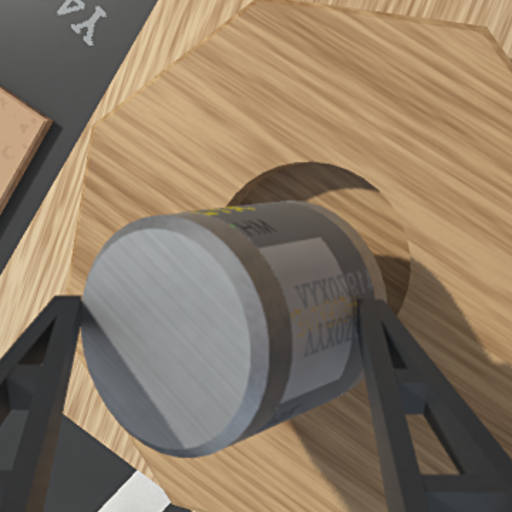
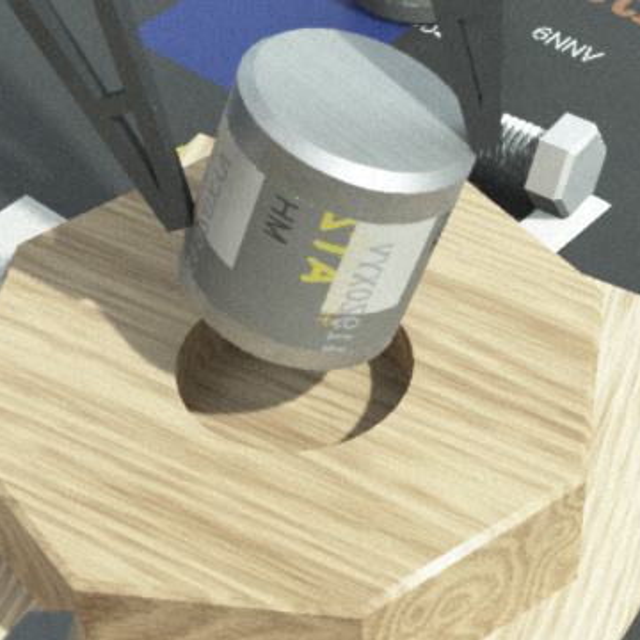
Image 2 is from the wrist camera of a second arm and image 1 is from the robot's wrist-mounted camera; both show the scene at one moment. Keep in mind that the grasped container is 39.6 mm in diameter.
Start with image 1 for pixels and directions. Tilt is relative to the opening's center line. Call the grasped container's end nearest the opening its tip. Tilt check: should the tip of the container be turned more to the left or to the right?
left
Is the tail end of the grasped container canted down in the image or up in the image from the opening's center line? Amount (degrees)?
down, 2 degrees
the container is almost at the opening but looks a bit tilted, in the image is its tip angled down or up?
its tip is angled up.
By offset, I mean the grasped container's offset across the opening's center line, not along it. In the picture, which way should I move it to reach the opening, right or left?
left
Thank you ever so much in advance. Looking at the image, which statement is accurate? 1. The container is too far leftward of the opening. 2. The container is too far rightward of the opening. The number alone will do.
2
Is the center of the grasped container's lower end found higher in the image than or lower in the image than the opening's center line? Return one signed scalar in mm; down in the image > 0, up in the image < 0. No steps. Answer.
+6.3
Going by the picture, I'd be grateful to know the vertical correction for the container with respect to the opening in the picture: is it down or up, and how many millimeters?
Up, 6.3 mm
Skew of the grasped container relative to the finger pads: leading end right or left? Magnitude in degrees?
right, 37 degrees
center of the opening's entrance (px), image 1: [307, 263]
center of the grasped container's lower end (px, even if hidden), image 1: [301, 300]
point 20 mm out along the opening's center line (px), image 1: [286, 274]
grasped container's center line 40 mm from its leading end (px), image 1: [168, 337]
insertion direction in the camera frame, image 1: [0.26, -0.07, 0.96]
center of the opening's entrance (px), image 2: [294, 363]
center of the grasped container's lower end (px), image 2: [286, 296]
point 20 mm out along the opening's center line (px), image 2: [286, 278]
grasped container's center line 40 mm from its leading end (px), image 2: [359, 110]
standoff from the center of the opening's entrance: 10.2 mm
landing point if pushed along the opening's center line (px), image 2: [290, 338]
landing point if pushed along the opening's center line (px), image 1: [310, 294]
